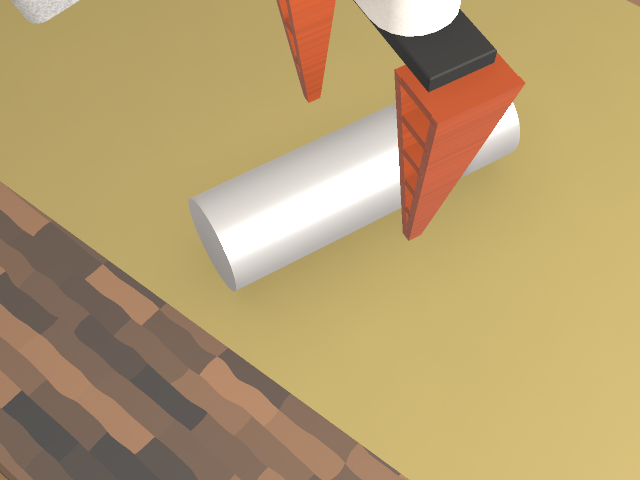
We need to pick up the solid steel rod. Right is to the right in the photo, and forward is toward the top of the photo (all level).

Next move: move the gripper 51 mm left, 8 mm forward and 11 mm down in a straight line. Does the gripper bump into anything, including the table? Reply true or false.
true
